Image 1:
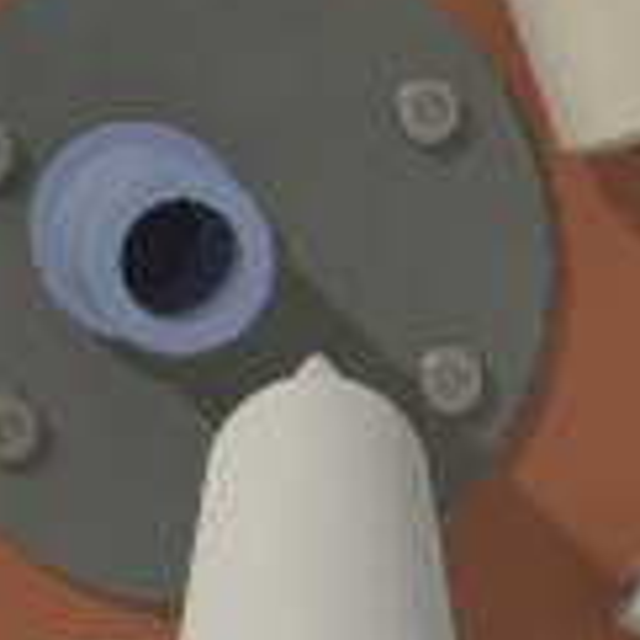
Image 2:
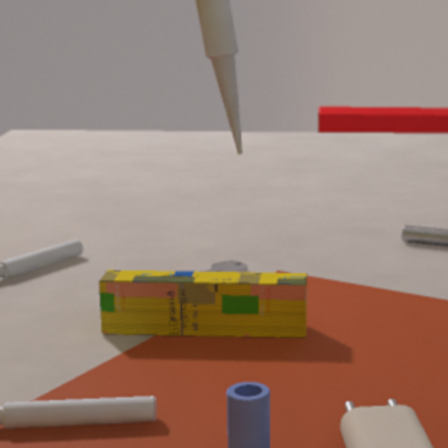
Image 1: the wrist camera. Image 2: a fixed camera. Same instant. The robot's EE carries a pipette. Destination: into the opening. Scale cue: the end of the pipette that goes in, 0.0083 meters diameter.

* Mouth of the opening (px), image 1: (181, 260)
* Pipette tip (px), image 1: (317, 369)
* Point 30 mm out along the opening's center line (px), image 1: (226, 292)
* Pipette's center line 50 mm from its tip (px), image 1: (317, 556)
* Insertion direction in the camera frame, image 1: [-0.13, -0.07, 0.99]
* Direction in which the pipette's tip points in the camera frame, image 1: [0.03, -0.12, 0.99]
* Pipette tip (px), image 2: (240, 153)
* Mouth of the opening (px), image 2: (248, 390)
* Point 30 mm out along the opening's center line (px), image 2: (247, 314)
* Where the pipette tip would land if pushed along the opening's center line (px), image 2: (243, 389)
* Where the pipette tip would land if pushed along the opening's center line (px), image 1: (157, 254)

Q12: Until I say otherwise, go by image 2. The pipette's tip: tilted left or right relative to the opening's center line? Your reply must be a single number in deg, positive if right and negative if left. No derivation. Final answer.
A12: 9

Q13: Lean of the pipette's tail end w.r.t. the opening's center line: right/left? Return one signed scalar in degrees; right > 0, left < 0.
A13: -9

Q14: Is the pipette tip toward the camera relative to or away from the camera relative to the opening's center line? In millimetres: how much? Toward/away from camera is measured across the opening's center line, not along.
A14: Away, 1.1 mm

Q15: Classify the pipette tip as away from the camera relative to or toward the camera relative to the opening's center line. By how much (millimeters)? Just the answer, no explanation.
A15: Away, 1.1 mm
